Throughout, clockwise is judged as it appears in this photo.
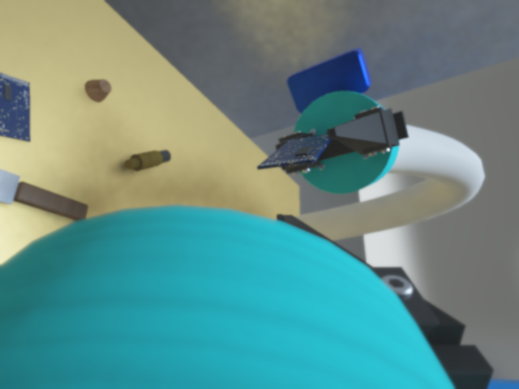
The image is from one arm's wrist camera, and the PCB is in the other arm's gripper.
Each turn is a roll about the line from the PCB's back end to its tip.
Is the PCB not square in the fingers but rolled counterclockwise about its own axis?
No
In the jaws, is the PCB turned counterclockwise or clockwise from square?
Clockwise
